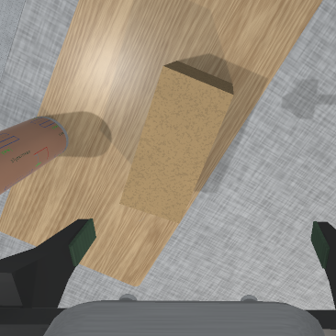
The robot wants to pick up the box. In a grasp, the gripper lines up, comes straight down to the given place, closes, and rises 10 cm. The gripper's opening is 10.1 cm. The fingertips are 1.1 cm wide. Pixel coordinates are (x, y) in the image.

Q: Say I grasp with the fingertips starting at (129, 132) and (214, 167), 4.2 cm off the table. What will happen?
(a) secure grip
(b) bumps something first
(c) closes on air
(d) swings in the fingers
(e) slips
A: a
